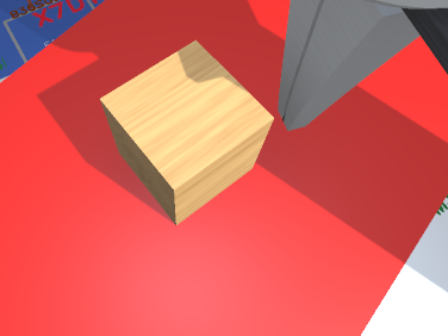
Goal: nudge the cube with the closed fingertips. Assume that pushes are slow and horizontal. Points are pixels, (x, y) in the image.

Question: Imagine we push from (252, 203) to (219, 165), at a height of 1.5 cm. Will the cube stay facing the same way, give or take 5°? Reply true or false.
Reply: false
